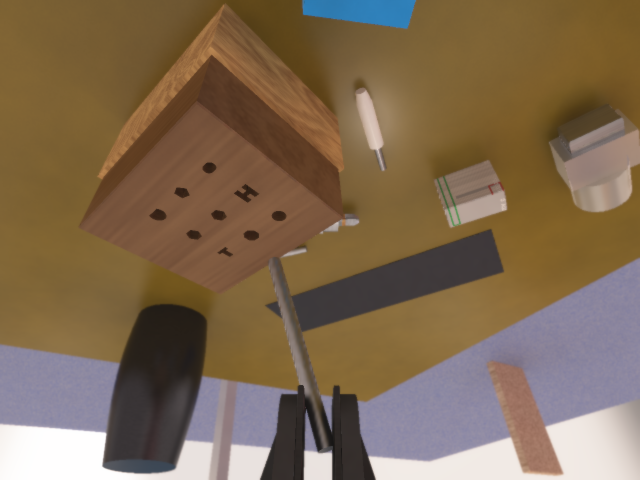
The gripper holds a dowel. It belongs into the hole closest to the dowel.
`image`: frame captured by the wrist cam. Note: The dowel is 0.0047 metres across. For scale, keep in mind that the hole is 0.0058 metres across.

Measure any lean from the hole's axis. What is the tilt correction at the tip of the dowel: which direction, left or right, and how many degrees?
Right, 14°
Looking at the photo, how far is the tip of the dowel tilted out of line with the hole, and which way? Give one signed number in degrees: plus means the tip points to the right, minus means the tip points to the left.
-14°
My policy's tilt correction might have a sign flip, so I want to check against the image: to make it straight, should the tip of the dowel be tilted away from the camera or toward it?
The tip should be tilted toward the camera.
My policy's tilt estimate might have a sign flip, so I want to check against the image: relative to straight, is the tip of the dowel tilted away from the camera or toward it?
The tip is tilted away from the camera.
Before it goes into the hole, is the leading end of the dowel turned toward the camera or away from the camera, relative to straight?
away
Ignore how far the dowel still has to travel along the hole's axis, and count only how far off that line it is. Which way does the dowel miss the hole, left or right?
left
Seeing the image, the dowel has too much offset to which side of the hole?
The left
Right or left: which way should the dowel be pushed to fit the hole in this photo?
It should be pushed to the right.
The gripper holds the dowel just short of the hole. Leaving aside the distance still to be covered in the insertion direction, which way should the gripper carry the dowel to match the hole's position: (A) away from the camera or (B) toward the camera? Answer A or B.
B
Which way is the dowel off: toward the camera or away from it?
Away from the camera, 1.3 mm.
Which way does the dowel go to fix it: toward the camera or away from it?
Toward the camera, 1.3 mm.
